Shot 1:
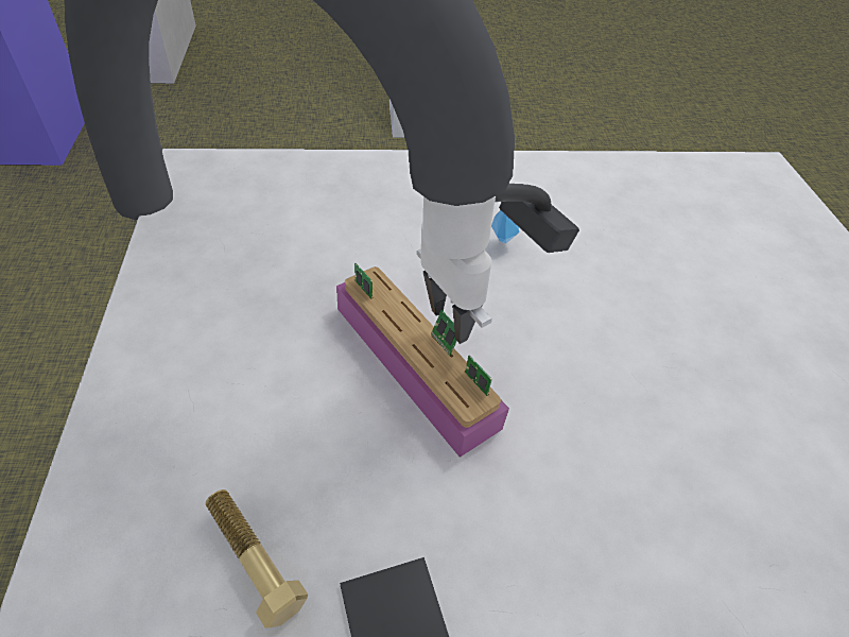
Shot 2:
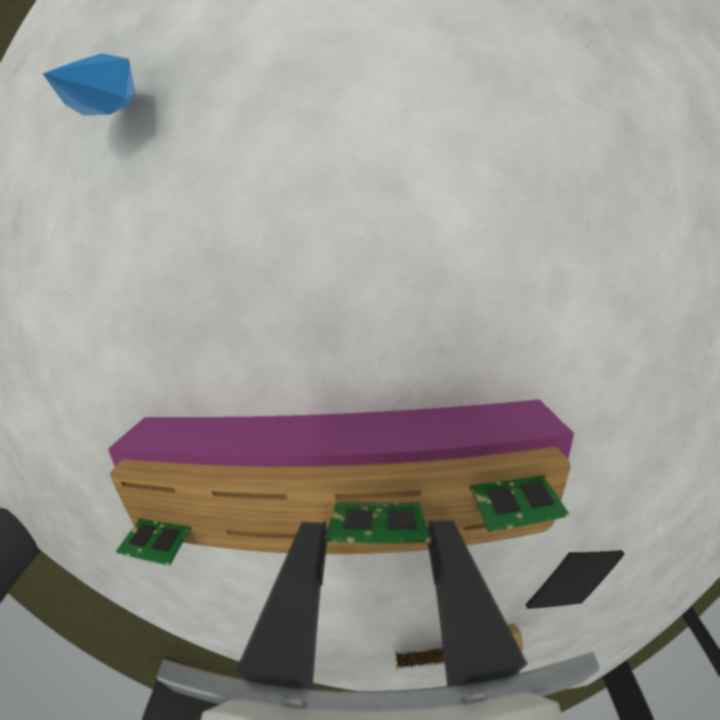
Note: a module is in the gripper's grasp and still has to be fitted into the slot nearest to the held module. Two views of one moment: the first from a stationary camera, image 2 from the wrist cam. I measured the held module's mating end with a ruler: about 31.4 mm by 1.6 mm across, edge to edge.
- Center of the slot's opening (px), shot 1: (442, 345)
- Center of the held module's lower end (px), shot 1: (440, 344)
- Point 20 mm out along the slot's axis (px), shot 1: (443, 332)
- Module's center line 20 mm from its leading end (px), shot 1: (447, 328)
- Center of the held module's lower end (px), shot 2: (378, 504)
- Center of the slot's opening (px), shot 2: (378, 495)
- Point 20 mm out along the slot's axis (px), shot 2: (379, 532)
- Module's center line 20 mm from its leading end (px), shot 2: (377, 526)
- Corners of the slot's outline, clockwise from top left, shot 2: (334, 494), (421, 489), (421, 495), (335, 499)
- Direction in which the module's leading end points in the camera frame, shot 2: [0.03, 0.01, 1.00]
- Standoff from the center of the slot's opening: 2.6 mm
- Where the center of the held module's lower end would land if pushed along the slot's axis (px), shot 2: (377, 499)
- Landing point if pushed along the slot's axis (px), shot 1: (440, 346)
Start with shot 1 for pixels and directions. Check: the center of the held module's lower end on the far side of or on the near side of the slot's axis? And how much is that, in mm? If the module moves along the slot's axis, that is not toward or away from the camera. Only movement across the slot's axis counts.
1.3 mm to the near side
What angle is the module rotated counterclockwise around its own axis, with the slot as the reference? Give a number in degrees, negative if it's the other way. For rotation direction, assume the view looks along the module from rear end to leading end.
-3.5
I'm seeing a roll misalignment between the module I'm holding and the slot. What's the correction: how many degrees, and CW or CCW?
3.5° CCW
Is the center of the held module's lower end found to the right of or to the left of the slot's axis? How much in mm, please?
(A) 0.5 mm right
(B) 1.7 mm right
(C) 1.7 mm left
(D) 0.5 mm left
C
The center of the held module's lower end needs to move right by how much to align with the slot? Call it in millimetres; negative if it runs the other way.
1.7
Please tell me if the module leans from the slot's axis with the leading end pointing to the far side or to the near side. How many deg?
13.6° to the near side
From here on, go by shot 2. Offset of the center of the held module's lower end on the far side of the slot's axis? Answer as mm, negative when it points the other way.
2.1
